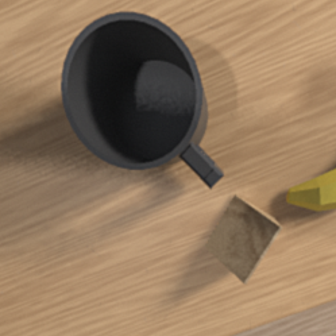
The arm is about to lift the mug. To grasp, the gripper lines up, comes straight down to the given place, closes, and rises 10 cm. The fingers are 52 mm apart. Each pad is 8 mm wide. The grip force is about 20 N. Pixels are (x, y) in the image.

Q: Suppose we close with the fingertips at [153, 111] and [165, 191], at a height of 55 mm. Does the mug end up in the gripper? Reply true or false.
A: true
